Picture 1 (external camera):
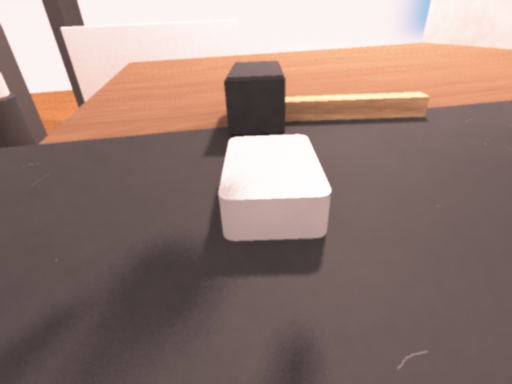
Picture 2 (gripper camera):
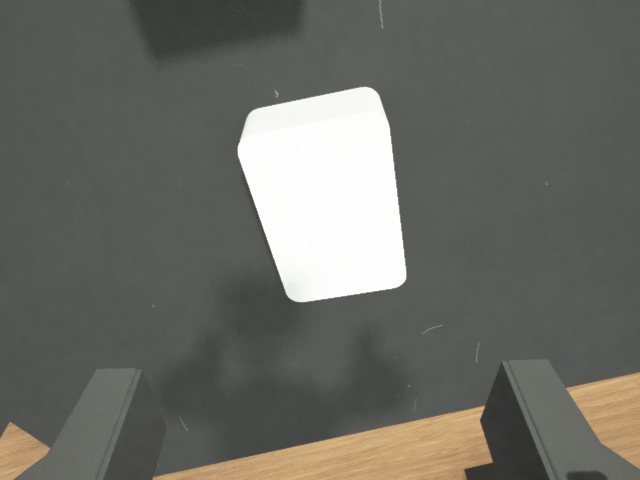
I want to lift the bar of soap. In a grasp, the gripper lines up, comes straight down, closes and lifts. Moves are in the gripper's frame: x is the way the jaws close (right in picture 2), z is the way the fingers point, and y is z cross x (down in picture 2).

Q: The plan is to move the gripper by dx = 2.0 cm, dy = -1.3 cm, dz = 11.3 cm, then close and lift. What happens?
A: A finger hits the bar of soap on the way in.

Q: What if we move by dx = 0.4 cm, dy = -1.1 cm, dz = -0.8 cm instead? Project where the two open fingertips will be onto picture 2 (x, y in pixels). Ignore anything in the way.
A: [152, 402] and [532, 393]

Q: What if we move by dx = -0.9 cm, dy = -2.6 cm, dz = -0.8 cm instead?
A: [62, 355] and [485, 346]

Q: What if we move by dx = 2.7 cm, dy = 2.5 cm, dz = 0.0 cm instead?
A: [282, 451] and [572, 445]

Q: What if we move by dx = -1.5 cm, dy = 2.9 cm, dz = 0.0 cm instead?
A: [127, 463] and [411, 456]
